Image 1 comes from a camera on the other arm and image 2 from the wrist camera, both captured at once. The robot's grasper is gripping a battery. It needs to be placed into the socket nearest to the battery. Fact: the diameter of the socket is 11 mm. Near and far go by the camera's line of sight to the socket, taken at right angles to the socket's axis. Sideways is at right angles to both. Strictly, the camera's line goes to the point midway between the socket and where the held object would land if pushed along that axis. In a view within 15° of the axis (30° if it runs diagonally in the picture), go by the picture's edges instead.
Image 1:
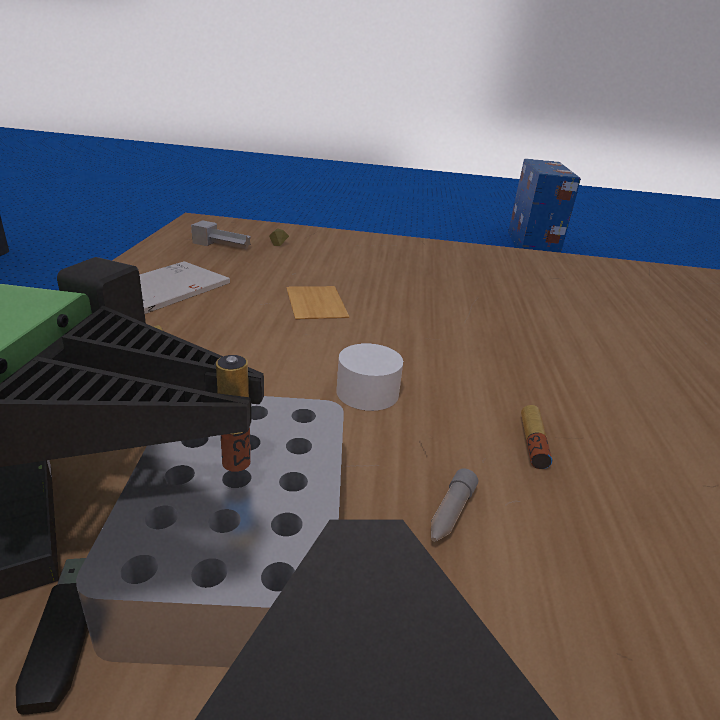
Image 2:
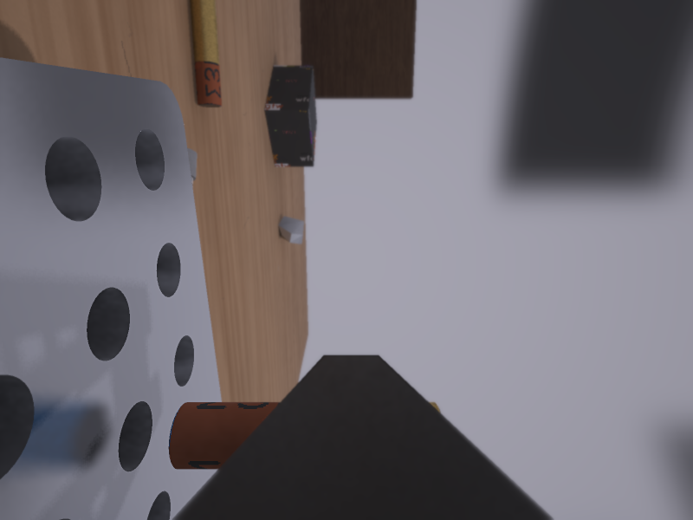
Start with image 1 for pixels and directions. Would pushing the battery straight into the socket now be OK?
Yes. It's lined up and straight, so slide it straight in.
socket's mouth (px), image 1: (236, 478)
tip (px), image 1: (236, 463)
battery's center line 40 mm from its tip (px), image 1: (232, 371)
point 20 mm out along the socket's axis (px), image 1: (235, 436)
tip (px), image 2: (181, 434)
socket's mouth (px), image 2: (136, 435)
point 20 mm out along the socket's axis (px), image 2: (253, 435)
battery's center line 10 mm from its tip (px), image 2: (239, 434)
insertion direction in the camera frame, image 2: [-1.00, 0.00, 0.00]
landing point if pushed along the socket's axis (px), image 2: (137, 434)
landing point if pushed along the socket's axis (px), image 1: (237, 478)
